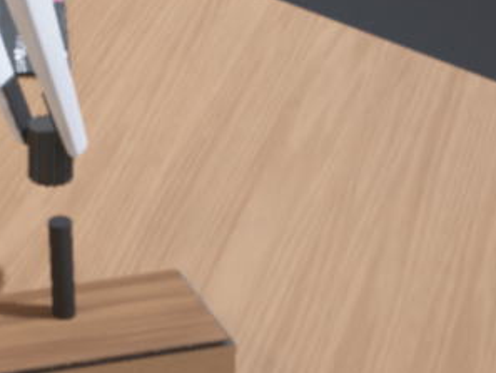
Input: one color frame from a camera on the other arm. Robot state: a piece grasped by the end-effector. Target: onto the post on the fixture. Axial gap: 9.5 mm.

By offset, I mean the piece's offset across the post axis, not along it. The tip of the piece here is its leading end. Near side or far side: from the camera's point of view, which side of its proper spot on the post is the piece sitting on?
Far side
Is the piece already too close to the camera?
No
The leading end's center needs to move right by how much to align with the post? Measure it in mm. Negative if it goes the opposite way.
+2
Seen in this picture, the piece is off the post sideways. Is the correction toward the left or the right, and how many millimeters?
Toward the right, 2 mm
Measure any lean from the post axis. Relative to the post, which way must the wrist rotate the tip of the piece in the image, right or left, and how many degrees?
Right, 2.9 degrees
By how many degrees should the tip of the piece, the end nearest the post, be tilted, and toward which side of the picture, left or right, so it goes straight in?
2.9° to the right
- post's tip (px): (60,221)
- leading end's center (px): (50,176)
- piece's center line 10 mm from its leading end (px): (50,150)
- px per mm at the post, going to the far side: 1.5
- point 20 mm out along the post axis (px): (57,166)
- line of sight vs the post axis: 60.1 degrees
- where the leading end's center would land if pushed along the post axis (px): (51,200)
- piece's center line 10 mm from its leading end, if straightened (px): (49,149)
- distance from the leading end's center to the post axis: 14 mm
